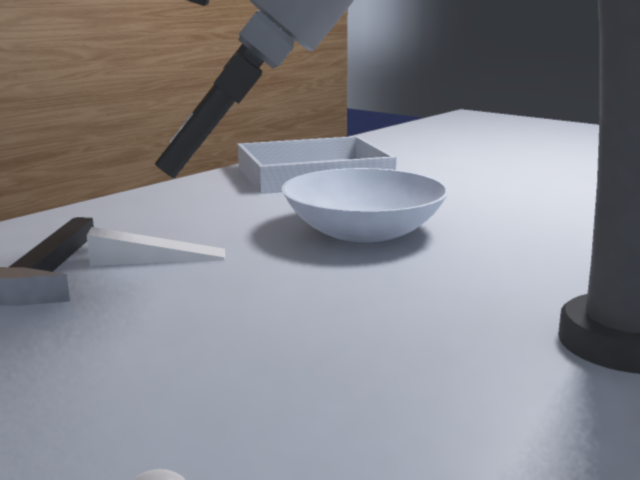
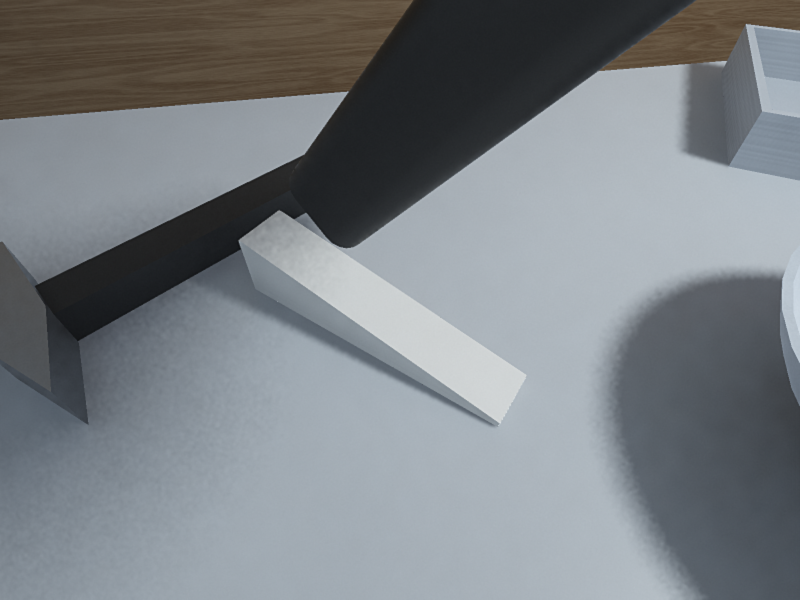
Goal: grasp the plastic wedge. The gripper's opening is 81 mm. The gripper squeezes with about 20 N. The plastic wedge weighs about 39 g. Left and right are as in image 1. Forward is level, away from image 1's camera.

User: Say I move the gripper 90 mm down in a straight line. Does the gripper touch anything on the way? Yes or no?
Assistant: Yes
